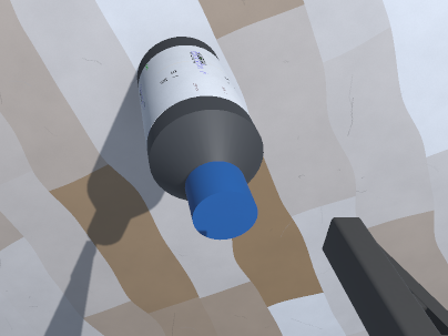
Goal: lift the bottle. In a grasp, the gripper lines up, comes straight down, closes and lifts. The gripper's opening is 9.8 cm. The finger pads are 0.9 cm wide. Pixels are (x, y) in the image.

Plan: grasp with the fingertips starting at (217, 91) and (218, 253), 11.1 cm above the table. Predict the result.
It's held firmly, and lifts cleanly.
